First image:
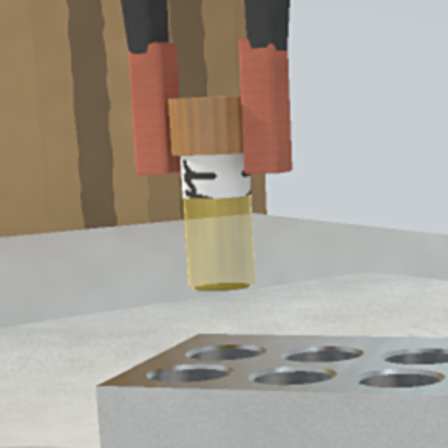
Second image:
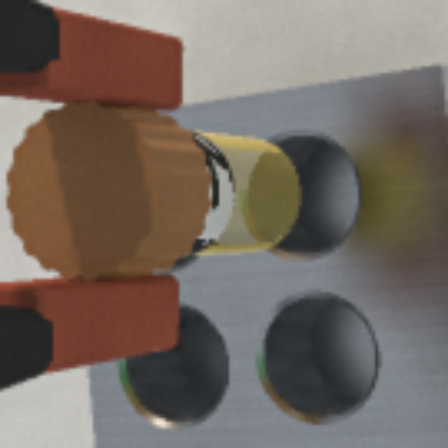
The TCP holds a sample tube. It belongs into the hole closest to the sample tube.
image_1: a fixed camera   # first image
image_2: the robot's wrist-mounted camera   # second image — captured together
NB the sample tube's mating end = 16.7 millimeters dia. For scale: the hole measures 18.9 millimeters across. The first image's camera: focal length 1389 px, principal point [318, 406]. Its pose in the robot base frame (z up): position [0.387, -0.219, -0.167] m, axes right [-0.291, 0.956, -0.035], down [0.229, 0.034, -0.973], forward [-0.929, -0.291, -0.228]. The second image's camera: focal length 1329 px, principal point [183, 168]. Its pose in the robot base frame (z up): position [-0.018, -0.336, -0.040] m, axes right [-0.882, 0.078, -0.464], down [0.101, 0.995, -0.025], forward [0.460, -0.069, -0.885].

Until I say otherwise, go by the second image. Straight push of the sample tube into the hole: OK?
Yes. It's lined up and straight, so push it straight in.
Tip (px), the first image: [222, 286]
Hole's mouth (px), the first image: [226, 352]
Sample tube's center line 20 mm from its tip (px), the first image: [217, 206]
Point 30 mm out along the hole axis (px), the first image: [220, 234]
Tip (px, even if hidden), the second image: [250, 195]
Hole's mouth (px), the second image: [299, 195]
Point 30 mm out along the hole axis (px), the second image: [214, 193]
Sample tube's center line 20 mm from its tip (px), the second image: [186, 193]
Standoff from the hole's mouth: 16.8 mm
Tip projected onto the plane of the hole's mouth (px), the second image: [295, 195]
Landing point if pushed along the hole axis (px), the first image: [225, 352]
